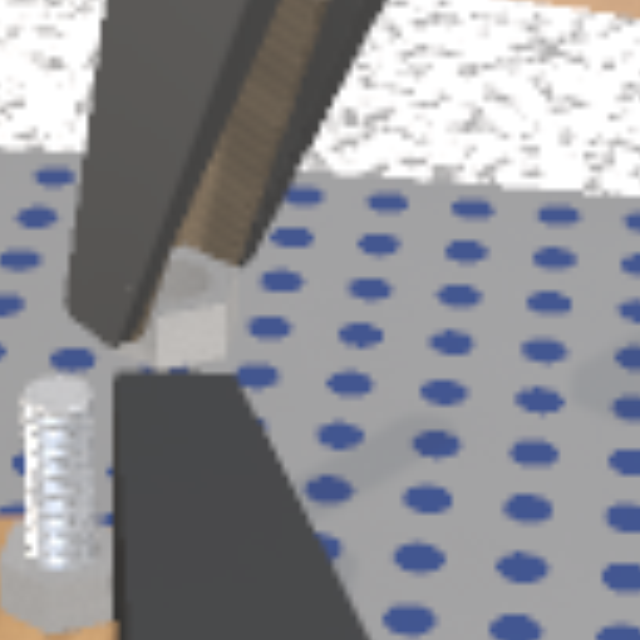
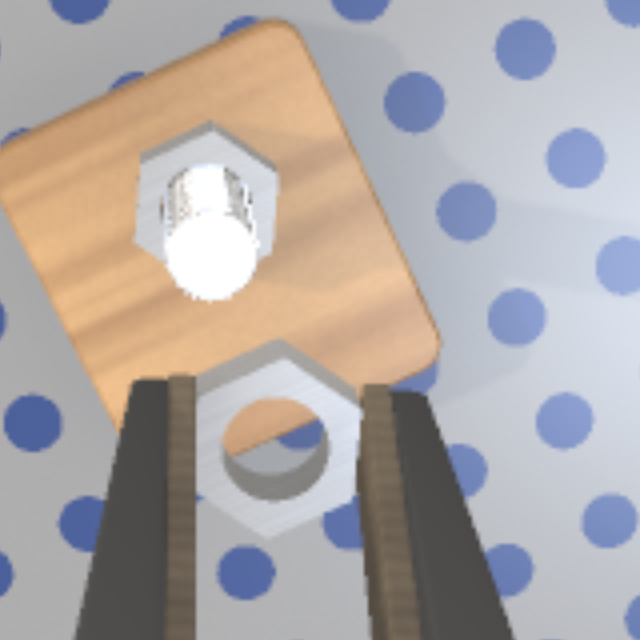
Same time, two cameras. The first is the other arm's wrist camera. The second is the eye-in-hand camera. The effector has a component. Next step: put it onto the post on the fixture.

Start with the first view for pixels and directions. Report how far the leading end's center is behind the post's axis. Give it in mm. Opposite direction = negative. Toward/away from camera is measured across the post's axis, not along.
-3.6
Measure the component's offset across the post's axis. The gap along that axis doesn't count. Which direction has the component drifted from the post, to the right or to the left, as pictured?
It has drifted to the right.
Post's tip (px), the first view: [58, 393]
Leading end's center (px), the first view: [171, 335]
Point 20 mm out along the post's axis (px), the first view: [54, 231]
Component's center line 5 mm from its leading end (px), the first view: [171, 294]
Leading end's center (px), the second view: [271, 424]
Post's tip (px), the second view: [212, 255]
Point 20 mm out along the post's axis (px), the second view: [218, 313]
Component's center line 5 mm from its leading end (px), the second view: [274, 442]
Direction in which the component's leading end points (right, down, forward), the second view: [0.04, -0.31, 0.95]
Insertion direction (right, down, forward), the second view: [0.03, -0.32, 0.95]
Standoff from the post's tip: 9.2 mm
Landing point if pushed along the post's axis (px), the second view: [265, 392]
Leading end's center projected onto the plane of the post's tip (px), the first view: [171, 409]
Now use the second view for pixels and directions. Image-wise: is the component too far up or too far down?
Too far down
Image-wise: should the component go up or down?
Up
